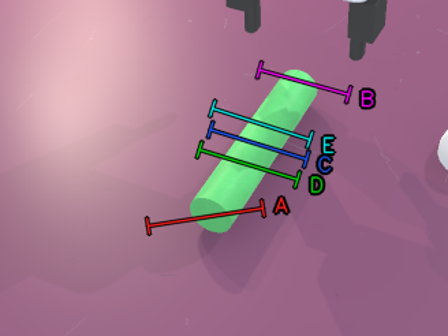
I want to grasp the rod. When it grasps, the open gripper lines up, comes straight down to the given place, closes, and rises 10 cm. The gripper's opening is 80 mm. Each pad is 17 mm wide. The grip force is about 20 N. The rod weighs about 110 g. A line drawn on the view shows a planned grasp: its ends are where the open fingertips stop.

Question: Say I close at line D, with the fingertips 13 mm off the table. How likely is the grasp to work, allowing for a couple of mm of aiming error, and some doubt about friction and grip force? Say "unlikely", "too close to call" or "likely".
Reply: likely
